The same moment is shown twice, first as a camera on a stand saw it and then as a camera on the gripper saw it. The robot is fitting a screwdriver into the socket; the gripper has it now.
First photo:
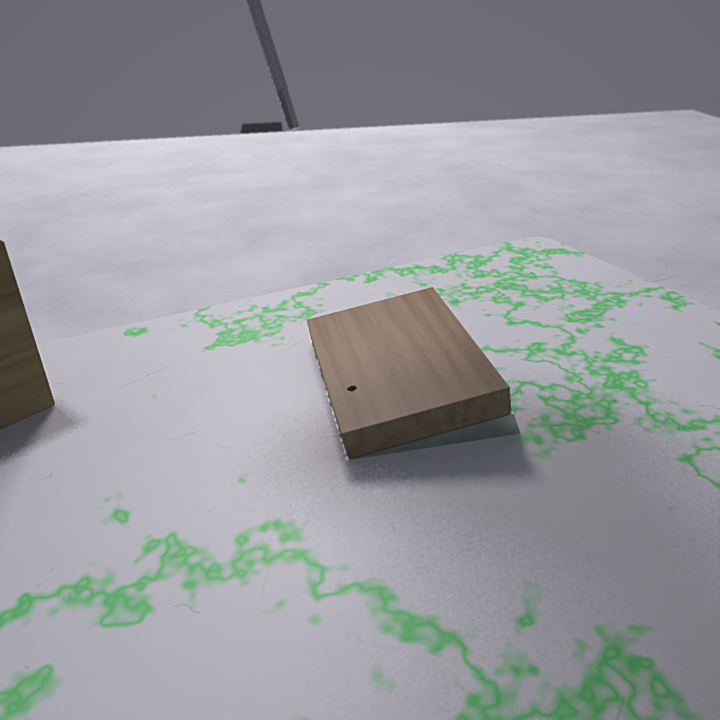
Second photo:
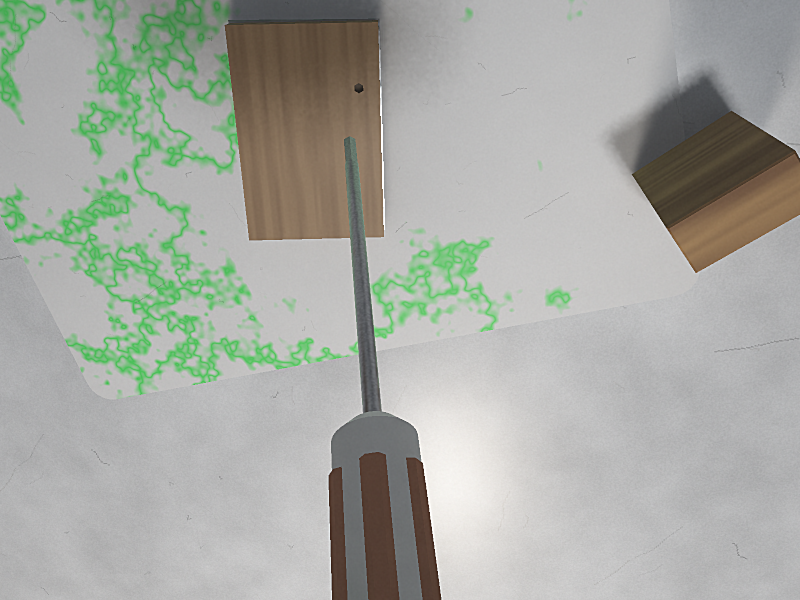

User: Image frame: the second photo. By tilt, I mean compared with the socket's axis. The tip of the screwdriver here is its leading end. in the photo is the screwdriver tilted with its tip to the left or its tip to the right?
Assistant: left
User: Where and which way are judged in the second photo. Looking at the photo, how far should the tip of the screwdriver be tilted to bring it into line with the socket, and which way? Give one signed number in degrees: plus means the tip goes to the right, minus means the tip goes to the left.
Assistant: 4°
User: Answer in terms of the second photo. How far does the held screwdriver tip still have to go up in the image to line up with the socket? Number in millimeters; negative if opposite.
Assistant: 0.5
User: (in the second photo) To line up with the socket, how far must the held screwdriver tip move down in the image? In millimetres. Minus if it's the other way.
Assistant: -0.5
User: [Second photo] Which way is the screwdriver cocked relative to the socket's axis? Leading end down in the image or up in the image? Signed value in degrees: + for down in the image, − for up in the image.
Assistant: -21
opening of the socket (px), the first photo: (352, 388)
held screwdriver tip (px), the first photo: (294, 129)
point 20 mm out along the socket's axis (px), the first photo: (339, 335)
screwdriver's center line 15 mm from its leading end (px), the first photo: (275, 70)
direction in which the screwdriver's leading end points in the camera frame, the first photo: [0.30, 0.94, 0.18]
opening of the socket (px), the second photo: (358, 88)
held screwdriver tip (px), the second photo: (349, 141)
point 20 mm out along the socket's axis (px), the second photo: (357, 97)
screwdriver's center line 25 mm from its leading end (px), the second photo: (355, 204)
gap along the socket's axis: 81.4 mm
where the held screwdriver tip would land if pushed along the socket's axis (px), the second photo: (357, 89)
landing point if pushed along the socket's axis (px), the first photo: (352, 387)
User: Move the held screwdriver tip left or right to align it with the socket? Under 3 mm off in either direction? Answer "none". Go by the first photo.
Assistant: none
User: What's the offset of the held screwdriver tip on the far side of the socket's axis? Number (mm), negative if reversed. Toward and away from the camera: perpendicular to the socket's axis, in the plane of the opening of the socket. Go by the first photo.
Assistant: 0.5
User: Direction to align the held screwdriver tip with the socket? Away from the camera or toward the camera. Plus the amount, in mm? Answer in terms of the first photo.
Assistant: toward, 0.5 mm
